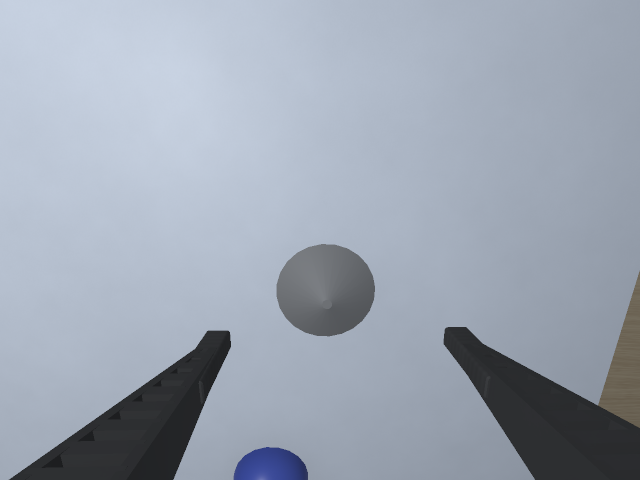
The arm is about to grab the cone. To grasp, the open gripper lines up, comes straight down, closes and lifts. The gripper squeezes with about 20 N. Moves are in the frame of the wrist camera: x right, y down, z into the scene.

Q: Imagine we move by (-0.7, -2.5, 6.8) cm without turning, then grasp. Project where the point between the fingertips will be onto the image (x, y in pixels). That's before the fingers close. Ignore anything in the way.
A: (320, 265)

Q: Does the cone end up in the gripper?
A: No.

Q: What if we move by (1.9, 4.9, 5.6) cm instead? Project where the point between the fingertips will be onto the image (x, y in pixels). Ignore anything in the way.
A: (362, 384)

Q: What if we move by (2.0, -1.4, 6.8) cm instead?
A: (360, 283)
